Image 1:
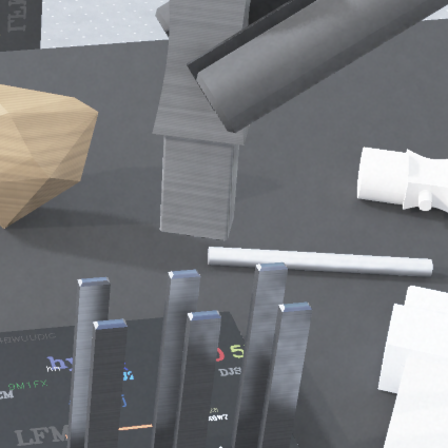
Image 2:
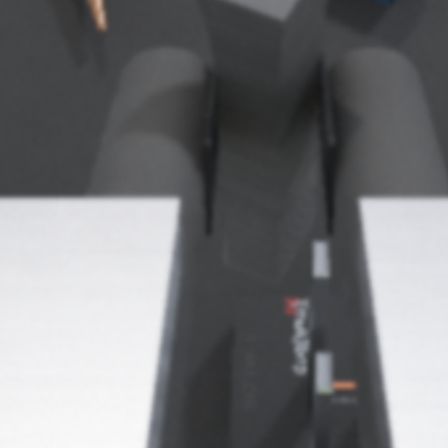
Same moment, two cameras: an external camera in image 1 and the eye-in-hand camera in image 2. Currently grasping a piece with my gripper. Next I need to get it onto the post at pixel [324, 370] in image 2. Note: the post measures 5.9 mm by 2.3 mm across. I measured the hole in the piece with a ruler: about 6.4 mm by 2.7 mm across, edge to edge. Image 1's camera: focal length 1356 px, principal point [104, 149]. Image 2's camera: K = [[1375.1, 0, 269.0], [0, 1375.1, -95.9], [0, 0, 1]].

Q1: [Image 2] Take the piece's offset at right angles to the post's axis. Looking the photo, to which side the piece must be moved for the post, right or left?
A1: Right
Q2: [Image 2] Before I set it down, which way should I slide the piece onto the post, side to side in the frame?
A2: Right
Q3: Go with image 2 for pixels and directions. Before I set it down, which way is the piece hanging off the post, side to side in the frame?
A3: Left
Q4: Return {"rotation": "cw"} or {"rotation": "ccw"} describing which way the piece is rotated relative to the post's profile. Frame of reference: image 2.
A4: {"rotation": "cw"}
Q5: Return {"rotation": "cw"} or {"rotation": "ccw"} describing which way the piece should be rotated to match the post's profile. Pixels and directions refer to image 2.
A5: {"rotation": "ccw"}
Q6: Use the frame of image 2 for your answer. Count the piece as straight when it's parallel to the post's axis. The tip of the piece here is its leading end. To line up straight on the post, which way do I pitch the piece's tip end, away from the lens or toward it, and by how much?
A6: Away from the lens, 3°
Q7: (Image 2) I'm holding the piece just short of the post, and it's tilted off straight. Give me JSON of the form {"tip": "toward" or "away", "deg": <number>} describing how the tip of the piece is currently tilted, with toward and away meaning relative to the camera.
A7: {"tip": "toward", "deg": 3}
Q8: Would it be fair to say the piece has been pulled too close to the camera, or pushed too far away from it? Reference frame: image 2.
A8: pushed
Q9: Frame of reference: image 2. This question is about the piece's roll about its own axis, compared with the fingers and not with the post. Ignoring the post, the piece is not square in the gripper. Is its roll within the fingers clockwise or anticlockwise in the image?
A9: Clockwise
